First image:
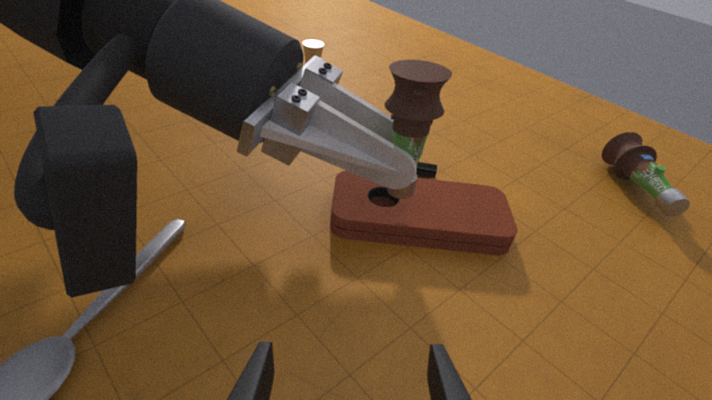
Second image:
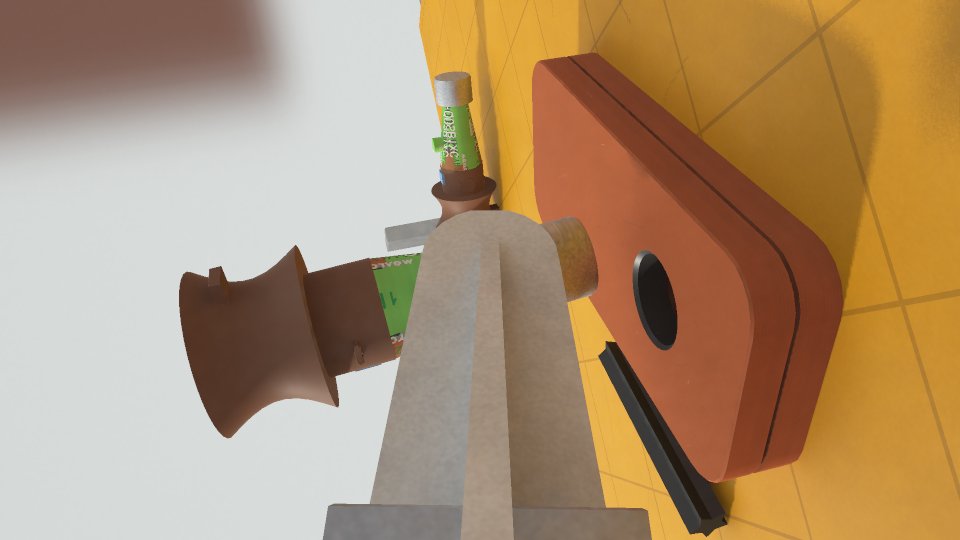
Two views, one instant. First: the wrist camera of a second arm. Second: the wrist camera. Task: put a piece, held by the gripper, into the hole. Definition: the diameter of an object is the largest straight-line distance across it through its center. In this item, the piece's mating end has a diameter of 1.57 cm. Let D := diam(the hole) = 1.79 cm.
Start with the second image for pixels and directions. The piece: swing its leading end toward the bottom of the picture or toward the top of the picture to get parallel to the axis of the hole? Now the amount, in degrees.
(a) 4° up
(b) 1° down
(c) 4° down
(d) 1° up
c

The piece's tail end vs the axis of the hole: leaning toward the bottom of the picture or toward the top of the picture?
Down

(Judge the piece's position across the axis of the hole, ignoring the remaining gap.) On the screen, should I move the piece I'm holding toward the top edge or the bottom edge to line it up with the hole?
bottom

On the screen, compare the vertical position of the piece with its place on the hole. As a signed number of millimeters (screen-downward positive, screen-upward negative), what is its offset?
-11.1 mm

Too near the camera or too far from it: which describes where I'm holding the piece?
Too far from it.

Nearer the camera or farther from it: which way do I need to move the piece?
Nearer the camera.

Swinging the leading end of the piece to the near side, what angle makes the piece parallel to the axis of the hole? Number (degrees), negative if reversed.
-1

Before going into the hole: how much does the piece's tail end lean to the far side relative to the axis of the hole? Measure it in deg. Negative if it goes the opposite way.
1

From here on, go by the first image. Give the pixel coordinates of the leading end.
[400, 191]

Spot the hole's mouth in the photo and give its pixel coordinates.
[383, 196]

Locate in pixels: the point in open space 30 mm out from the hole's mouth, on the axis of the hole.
[391, 154]

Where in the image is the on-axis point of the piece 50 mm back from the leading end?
[414, 109]

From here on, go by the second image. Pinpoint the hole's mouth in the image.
[653, 300]

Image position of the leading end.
[582, 255]

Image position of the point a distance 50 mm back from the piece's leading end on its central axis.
[323, 324]

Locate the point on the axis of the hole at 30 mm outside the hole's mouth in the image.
[502, 332]

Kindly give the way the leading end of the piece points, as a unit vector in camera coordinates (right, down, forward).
[0.96, -0.25, 0.15]

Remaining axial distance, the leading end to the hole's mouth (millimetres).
11.4 mm

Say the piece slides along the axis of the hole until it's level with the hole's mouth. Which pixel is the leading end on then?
[638, 244]

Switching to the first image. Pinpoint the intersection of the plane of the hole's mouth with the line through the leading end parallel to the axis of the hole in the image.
[397, 206]

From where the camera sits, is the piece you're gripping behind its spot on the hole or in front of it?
In front

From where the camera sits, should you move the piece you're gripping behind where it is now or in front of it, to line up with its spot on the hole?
Behind
